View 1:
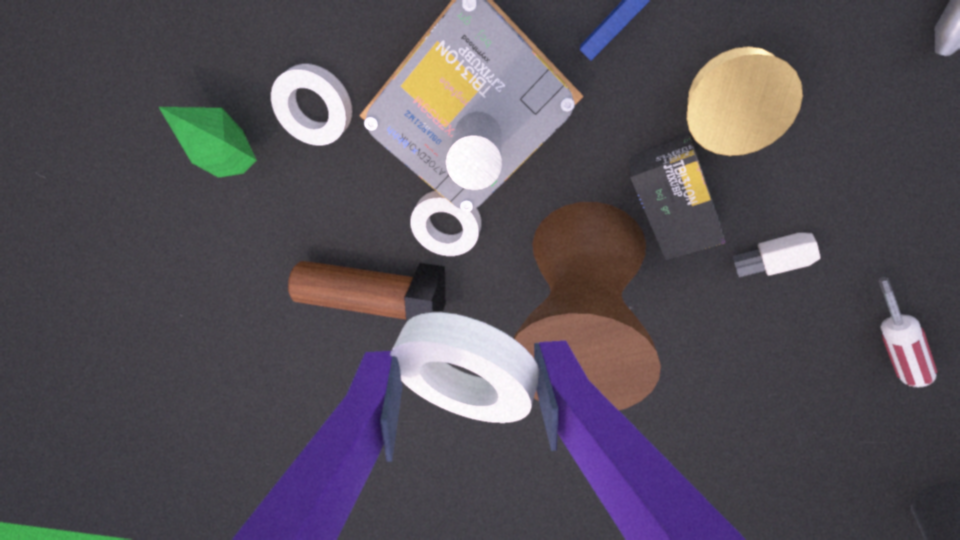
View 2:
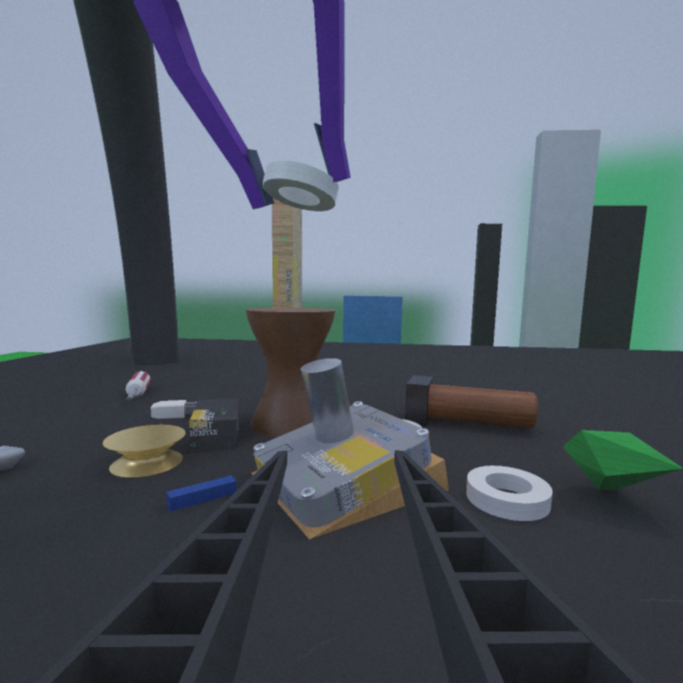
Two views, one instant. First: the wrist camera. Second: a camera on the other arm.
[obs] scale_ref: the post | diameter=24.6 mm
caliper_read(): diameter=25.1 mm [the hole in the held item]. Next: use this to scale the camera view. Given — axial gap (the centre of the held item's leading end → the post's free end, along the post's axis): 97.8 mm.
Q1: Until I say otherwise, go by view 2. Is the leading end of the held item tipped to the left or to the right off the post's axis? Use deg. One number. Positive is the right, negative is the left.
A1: -24

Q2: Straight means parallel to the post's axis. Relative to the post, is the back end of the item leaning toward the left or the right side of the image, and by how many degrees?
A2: Toward the right side, 24 degrees

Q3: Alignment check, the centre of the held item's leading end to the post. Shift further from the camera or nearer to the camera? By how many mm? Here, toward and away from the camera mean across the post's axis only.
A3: 28.5 mm nearer

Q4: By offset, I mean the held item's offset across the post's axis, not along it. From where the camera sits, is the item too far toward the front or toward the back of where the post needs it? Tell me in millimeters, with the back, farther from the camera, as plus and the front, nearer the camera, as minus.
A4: +28.5 mm

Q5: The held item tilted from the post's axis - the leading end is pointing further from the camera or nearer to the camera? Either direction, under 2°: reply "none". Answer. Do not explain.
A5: Nearer

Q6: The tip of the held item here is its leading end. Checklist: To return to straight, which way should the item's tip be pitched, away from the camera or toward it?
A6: The tip should be pitched 15° away from the camera.
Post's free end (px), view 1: (474, 163)
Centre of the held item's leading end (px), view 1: (470, 356)
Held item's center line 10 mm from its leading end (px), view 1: (458, 384)
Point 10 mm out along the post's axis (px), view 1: (473, 170)
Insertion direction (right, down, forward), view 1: [0.03, -0.50, 0.87]
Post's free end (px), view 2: (320, 365)
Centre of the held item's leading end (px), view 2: (299, 196)
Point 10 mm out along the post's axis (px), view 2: (317, 349)
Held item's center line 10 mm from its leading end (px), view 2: (302, 180)
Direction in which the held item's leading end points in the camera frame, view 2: [-0.21, 0.98, 0.00]
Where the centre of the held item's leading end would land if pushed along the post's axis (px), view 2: (330, 350)
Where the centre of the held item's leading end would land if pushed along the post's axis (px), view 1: (480, 223)
